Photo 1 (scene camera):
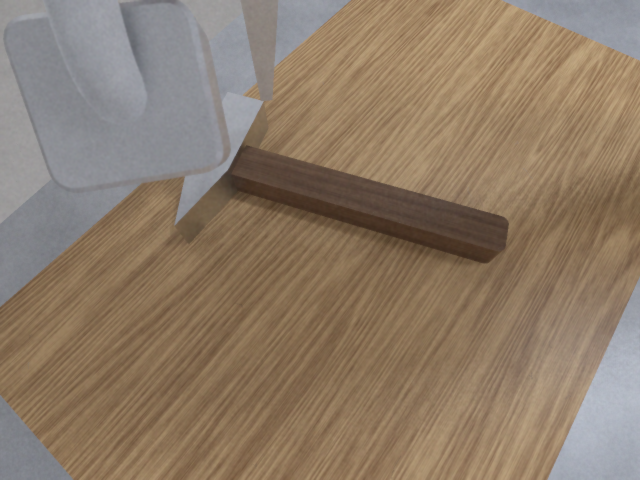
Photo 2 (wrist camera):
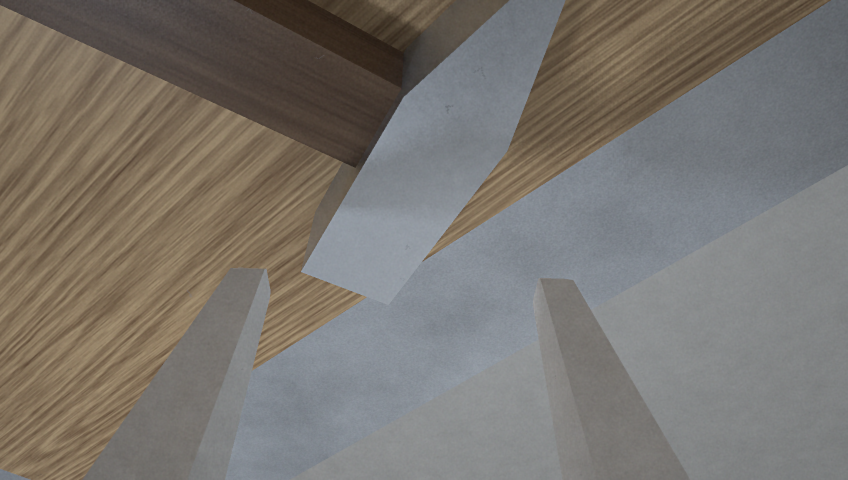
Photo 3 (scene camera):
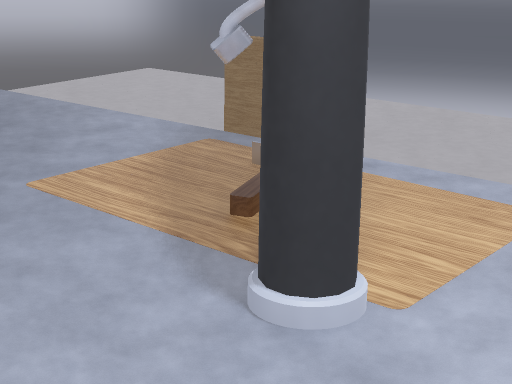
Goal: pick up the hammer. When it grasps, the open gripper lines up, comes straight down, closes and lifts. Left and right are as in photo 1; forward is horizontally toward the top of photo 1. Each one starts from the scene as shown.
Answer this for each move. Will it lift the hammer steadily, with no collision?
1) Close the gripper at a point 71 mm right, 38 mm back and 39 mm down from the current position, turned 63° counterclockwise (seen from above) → No.
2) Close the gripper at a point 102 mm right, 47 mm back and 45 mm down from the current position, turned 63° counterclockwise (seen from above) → No.
